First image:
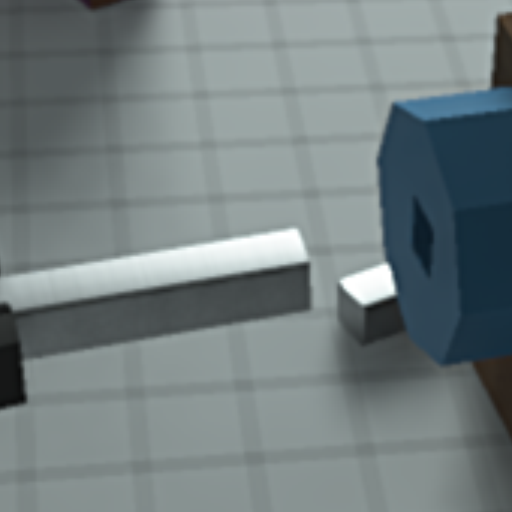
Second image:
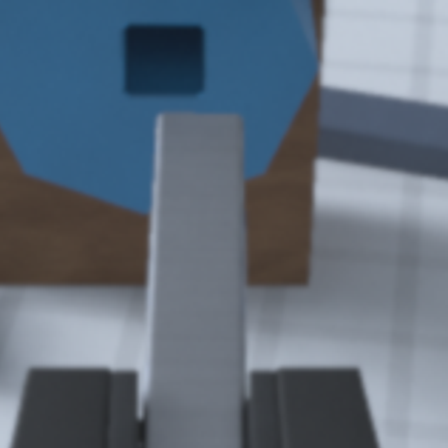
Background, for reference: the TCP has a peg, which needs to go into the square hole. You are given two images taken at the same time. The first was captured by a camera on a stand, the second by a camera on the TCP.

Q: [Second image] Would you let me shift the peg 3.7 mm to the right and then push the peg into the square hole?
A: Not yet. That move goes the wrong way. Tilt the peg's back end 2° toward the viewer, pivoting on its leading end. Shift the peg 3.7 mm to the left. Then guide it straight in.
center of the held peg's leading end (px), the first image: (303, 270)
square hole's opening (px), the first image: (421, 237)
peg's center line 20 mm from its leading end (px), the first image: (159, 294)
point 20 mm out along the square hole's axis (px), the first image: (285, 258)
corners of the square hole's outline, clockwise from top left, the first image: (413, 194), (433, 230), (429, 280), (410, 244)
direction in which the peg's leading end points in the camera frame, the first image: [0.95, -0.15, 0.27]
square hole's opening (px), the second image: (163, 61)
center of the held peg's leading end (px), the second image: (199, 149)
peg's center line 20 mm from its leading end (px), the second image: (197, 273)
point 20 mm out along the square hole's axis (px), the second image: (163, 161)
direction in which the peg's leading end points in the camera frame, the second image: [0.02, -0.63, 0.78]
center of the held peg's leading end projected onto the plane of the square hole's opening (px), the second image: (197, 58)
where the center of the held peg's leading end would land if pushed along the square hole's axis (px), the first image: (429, 250)

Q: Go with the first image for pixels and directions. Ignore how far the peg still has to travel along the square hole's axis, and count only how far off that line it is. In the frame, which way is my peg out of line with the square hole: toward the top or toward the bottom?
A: bottom

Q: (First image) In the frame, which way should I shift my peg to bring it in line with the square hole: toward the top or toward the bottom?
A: top
